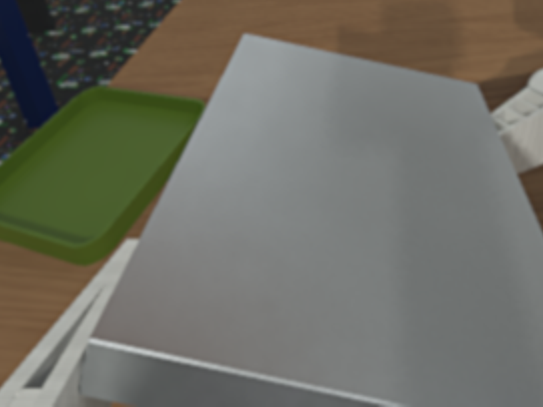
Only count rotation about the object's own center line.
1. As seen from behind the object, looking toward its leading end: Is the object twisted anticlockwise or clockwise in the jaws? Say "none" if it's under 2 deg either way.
clockwise

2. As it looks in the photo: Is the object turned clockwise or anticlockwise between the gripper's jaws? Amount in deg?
clockwise, 13 deg

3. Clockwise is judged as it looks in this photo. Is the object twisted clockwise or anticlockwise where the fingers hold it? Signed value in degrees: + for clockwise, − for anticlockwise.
13
